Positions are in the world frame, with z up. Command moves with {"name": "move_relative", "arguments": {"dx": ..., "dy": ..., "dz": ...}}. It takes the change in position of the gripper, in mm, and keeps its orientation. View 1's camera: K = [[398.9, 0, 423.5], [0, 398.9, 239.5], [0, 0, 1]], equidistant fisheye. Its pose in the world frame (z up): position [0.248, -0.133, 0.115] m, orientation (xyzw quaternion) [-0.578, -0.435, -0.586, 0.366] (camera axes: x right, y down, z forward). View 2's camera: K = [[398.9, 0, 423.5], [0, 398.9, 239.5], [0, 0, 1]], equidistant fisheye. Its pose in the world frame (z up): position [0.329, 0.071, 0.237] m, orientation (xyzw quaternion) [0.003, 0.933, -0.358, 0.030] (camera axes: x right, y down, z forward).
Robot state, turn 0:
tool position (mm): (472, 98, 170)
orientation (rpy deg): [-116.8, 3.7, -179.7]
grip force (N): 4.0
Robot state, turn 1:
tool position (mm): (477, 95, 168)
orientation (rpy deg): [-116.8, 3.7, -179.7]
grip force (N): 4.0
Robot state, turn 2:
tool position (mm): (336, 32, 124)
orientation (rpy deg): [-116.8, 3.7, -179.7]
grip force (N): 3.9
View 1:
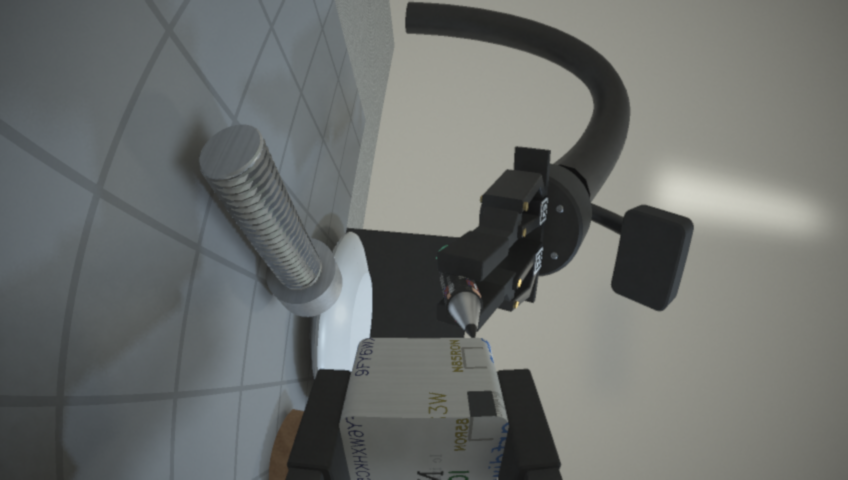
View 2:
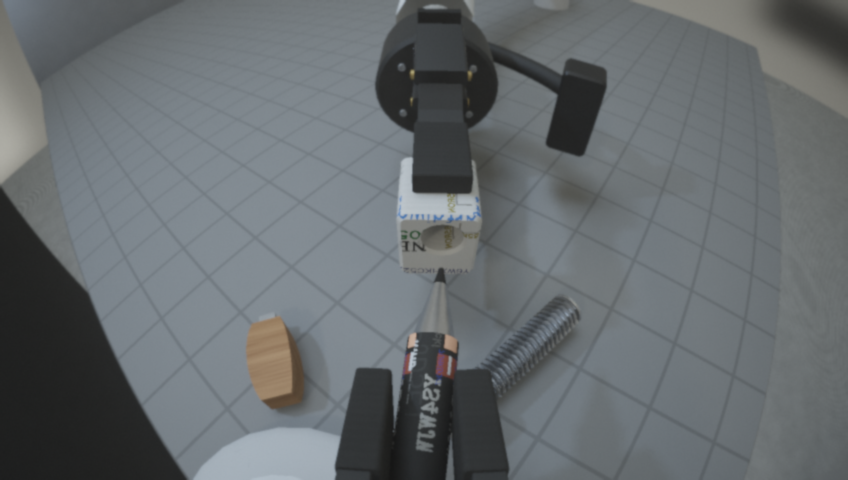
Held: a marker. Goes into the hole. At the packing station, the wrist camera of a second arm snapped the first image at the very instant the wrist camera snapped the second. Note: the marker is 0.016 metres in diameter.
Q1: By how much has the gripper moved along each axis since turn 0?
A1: (-136, -66, -46)
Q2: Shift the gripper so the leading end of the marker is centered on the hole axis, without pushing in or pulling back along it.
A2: {"name": "move_relative", "arguments": {"dx": 0, "dy": -1, "dz": -12}}
